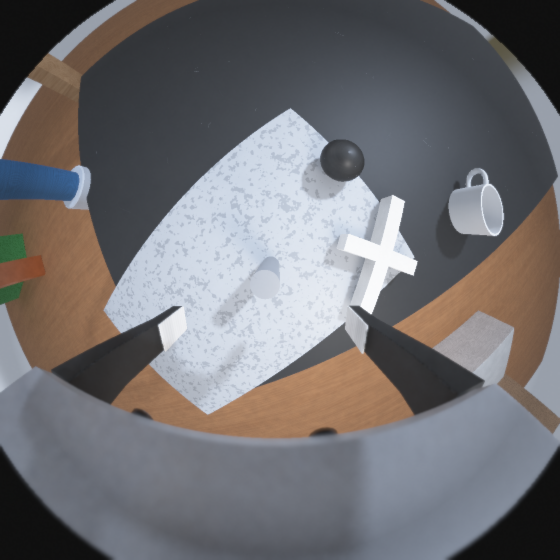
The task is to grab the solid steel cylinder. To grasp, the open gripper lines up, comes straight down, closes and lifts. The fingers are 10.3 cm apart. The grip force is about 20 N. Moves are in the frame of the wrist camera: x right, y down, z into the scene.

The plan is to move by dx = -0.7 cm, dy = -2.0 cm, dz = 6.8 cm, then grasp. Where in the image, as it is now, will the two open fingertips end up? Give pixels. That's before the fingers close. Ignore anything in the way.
(209, 284) and (316, 283)

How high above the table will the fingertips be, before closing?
8.8 cm

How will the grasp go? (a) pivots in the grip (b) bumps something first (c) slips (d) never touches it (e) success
e

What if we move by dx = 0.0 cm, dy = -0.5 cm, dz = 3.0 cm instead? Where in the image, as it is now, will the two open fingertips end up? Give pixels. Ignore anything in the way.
(202, 305) and (333, 304)

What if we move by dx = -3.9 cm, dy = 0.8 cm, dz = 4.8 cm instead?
(171, 315) and (282, 317)

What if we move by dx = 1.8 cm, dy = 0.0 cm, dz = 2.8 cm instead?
(222, 312) and (356, 310)

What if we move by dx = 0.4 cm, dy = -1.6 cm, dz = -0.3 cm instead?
(187, 293) and (353, 292)

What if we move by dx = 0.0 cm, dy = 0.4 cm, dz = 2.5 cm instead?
(199, 316) and (335, 316)

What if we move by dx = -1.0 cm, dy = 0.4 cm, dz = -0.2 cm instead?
(170, 323) and (330, 325)

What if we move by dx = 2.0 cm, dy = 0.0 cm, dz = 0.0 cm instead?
(214, 319) and (374, 316)

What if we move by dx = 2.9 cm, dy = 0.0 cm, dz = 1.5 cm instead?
(232, 315) and (375, 312)
